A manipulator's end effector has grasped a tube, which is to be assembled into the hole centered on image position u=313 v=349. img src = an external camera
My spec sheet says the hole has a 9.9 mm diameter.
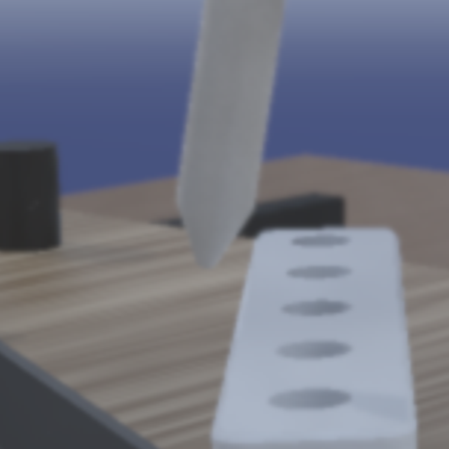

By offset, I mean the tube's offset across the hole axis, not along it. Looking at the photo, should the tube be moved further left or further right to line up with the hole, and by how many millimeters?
Further right, 13.0 mm

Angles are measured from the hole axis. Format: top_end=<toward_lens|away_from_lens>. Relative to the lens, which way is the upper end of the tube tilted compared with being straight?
top_end=toward_lens

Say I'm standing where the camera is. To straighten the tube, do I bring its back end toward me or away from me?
Away

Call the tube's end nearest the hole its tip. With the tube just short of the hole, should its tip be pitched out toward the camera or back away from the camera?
Out toward the camera

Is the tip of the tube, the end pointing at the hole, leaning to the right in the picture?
No

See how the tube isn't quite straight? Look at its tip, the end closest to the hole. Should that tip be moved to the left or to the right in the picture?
Right

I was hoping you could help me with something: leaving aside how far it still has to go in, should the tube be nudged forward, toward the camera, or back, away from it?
back

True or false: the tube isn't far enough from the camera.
True

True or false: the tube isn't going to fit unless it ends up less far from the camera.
False
